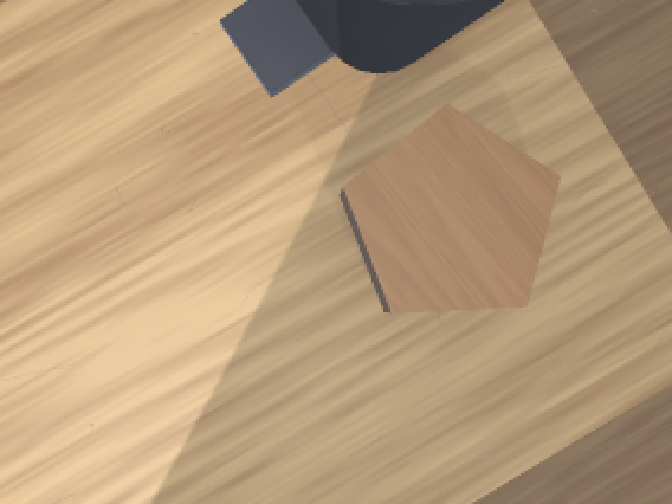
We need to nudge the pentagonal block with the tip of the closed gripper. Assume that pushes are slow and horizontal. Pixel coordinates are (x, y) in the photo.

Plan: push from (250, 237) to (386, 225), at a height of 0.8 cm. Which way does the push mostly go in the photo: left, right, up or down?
right

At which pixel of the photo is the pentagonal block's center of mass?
(447, 220)

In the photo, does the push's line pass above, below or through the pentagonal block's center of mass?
Through it

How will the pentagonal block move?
It slides along with almost no turn.
